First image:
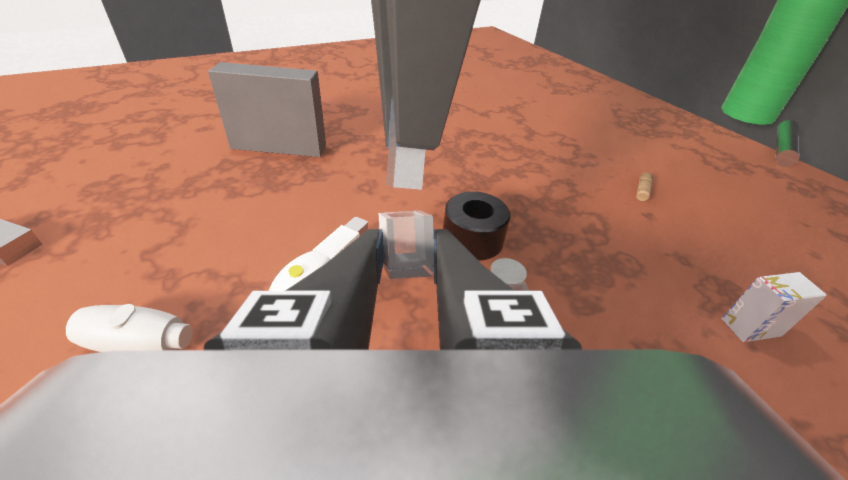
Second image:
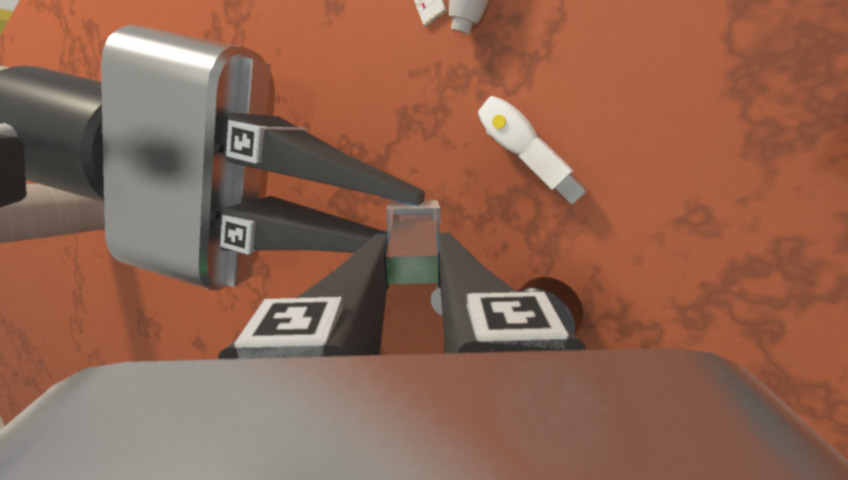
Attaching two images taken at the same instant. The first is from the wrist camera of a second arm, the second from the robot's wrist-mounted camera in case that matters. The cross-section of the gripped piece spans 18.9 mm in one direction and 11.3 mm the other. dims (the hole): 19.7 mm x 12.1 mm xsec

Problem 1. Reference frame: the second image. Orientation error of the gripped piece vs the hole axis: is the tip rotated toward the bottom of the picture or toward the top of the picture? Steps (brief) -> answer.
Tip at [413, 232]
30 mm back along its center line: [412, 260]
If it were straight, that would be at [414, 250]
The difference has a component of 10.2 px toward the bottom of the picture
At about 2.48 px/mm, that's 10.2 / 2.48 = 4.1 mm
Its tail end leans asin(4.1 / 30) = 8° that way, so its tip points toward the top of the picture
Answer: up

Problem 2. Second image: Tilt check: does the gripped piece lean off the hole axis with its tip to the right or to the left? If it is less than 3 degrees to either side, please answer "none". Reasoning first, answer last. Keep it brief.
Tip at [413, 232]
30 mm back along its center line: [412, 260]
If it were straight, that would be at [414, 250]
The difference has a component of 2.0 px to the left
At about 2.59 px/mm, that's 2.0 / 2.59 = 0.8 mm
Its tail end leans asin(0.8 / 30) = 2° that way, so its tip points to the right
Answer: none
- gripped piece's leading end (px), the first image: [403, 187]
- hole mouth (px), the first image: [403, 214]
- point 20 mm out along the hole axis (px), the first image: [401, 164]
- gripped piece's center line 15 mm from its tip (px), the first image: [406, 149]
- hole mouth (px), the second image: [413, 226]
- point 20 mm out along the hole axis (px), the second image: [414, 236]
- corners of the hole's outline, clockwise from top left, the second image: [392, 214], [434, 214], [434, 238], [393, 239]
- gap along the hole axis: 11.0 mm
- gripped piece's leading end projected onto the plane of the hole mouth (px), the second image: [413, 227]
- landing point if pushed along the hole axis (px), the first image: [404, 214]
